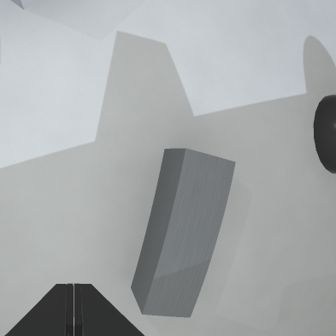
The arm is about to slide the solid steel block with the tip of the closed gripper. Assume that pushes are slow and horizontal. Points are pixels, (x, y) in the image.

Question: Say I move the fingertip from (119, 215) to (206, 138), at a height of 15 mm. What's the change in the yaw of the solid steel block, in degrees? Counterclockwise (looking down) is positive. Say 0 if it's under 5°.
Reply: -24
